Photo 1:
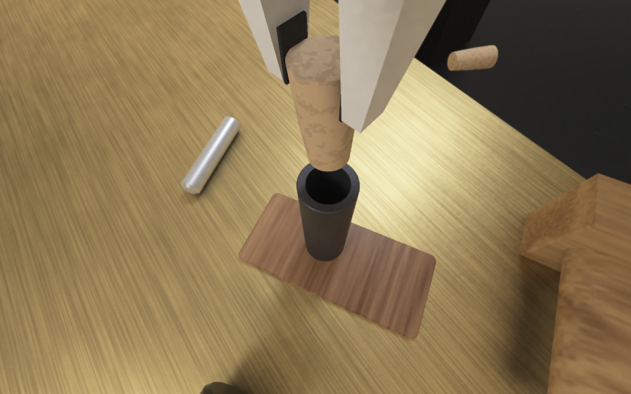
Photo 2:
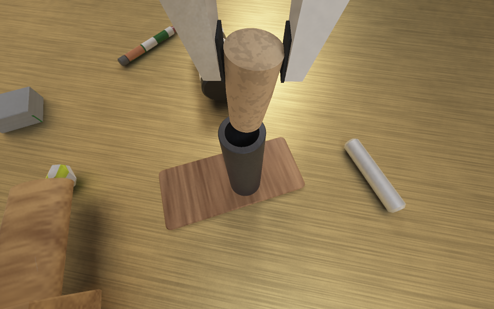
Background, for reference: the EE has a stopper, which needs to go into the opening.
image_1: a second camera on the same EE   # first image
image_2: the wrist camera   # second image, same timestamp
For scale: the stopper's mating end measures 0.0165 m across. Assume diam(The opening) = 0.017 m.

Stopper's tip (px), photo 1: (328, 154)
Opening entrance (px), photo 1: (328, 183)
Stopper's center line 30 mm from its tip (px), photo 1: (324, 72)
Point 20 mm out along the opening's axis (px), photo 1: (329, 151)
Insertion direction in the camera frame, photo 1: [0.00, 0.45, 0.89]
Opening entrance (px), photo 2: (242, 131)
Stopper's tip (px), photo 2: (246, 118)
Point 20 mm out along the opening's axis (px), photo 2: (240, 104)
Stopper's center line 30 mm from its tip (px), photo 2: (253, 59)
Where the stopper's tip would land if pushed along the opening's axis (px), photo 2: (246, 135)
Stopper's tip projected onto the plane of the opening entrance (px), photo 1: (327, 176)
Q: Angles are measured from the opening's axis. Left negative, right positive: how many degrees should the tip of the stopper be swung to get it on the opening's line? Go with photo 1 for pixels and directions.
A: -4°
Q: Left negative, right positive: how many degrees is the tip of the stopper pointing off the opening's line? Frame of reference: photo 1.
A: 4°
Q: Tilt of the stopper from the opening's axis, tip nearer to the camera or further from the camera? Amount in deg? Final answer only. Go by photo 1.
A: Nearer, 4°
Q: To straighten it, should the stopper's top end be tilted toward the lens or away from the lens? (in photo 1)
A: Toward the lens, 4 degrees.
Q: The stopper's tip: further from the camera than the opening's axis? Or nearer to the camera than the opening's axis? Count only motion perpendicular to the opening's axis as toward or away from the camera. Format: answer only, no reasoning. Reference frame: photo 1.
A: Further
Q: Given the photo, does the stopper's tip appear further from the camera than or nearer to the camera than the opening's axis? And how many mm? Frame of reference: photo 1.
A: Further, 3 mm
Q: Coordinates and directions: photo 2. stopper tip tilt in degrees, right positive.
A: -5
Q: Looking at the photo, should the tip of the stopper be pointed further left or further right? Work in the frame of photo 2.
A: It should be pointed further right.
